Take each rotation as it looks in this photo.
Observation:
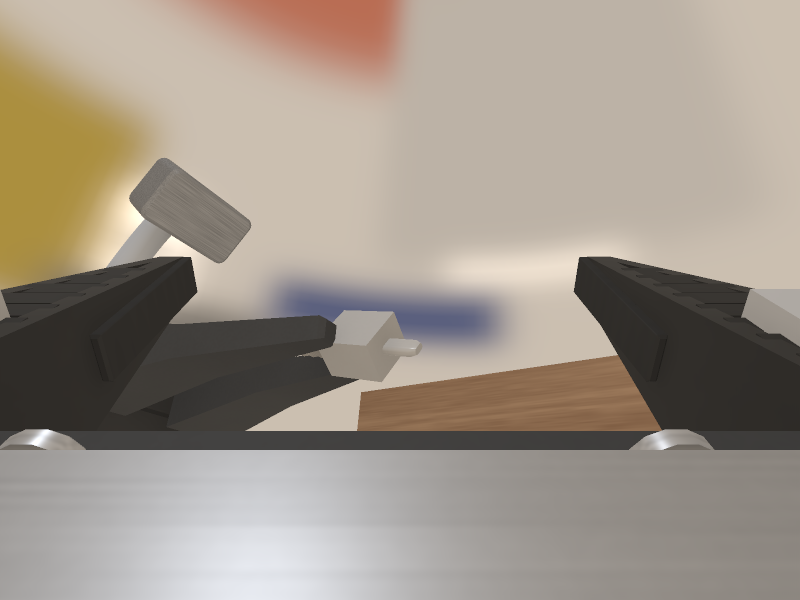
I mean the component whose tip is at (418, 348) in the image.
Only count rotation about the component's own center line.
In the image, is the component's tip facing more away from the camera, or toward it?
toward
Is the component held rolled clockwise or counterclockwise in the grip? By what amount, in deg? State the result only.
30° clockwise
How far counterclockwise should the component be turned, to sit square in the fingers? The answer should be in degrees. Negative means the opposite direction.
30
